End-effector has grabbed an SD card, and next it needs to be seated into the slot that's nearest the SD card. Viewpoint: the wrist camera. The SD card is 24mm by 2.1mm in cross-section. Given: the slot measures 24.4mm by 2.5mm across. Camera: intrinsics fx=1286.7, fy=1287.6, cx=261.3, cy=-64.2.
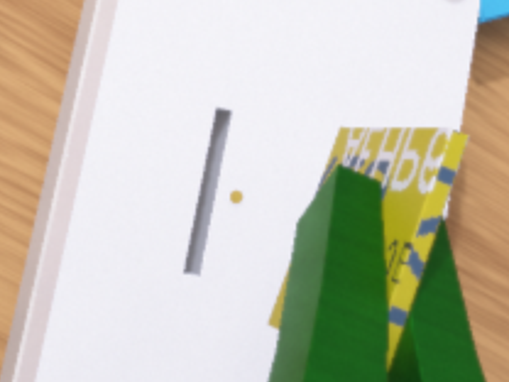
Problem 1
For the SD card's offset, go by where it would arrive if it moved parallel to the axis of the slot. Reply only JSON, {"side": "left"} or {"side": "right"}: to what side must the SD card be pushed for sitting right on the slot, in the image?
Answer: {"side": "left"}
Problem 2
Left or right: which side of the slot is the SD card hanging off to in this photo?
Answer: right
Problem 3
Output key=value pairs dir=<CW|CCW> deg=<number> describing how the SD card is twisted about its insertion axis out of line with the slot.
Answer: dir=CW deg=11
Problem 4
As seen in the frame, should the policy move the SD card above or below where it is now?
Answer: Above
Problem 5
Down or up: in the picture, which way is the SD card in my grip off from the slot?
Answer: down
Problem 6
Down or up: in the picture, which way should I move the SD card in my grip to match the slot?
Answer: up
